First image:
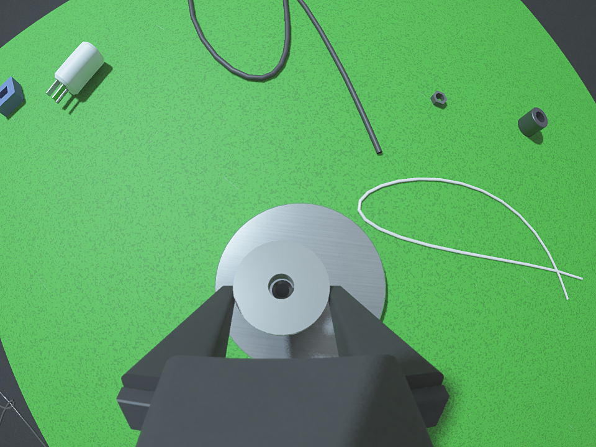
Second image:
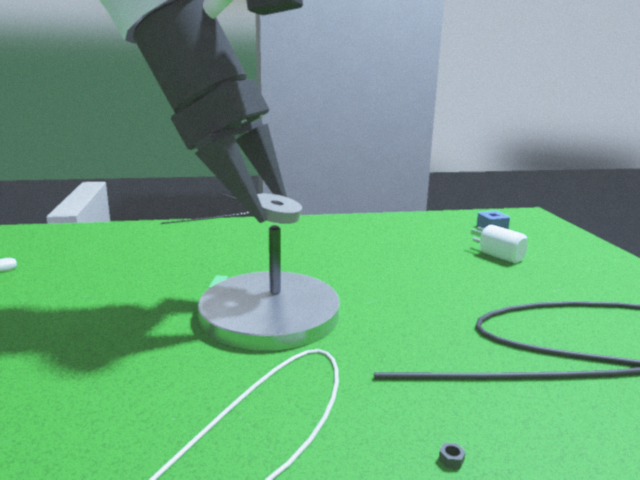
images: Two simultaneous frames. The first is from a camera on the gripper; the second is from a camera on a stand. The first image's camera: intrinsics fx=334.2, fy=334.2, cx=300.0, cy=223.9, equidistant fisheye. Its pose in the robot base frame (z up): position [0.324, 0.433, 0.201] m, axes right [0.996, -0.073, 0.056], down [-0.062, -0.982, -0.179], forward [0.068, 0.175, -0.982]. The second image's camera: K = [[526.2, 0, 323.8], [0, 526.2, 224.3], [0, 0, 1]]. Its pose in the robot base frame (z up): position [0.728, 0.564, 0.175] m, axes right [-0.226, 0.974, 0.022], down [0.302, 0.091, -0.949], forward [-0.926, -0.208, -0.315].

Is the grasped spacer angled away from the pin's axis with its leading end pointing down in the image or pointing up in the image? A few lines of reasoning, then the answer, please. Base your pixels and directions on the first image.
Leading end at (281,290)
10 mm back along its center line: (281,286)
If it were straight, that would be at (281,291)
The difference has a component of 4.6 px up in the image
At about 2.27 px/mm, that's 4.6 / 2.27 = 2.0 mm
Its back end leans asin(2.0 / 10) = 12° that way, so its leading end points down in the image
So: Down
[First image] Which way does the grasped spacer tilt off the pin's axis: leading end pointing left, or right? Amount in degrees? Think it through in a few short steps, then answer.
Leading end at (281,290)
10 mm back along its center line: (281,286)
If it were straight, that would be at (281,291)
The difference has a component of 0.7 px left
At about 2.28 px/mm, that's 0.7 / 2.28 = 0.3 mm
Its back end leans asin(0.3 / 10) = 2° that way, so its leading end points right
So: Right, 2°
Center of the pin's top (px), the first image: (282,290)
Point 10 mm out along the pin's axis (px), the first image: (282,290)
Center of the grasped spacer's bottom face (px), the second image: (274,214)
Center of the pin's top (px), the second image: (274,226)
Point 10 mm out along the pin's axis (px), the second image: (274,215)
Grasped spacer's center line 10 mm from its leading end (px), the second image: (277,203)
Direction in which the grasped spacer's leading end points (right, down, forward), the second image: [-0.22, 0.92, 0.34]
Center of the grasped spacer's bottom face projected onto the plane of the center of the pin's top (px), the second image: (274,226)
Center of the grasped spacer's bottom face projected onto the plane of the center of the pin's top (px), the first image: (281,290)
